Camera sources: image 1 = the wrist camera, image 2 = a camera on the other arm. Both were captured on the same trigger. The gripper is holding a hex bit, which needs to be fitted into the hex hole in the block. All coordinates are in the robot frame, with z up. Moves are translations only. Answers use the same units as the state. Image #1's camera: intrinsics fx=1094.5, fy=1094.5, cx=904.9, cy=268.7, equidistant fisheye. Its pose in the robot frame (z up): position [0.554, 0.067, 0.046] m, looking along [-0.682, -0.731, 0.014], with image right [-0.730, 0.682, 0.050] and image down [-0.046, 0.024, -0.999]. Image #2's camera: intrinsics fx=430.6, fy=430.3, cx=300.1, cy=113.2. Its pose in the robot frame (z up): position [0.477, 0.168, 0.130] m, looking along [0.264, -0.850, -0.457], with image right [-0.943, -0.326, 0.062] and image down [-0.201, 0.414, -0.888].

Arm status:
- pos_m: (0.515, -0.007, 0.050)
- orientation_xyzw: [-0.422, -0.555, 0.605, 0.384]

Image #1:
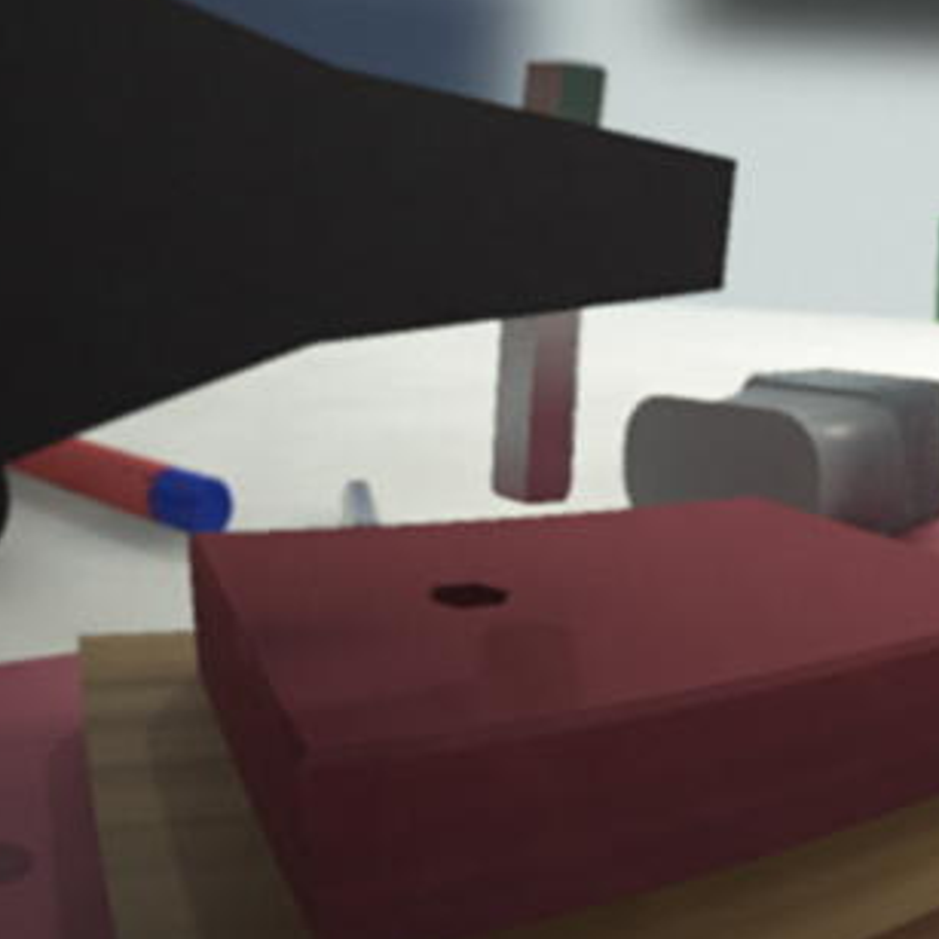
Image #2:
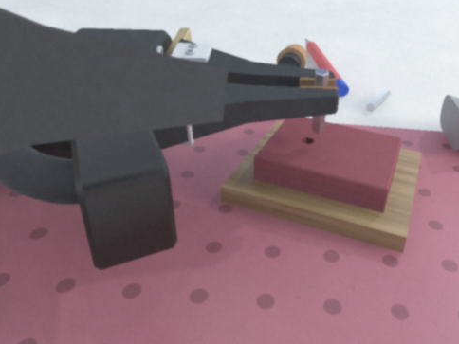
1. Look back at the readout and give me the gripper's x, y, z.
(0.515, -0.007, 0.050)
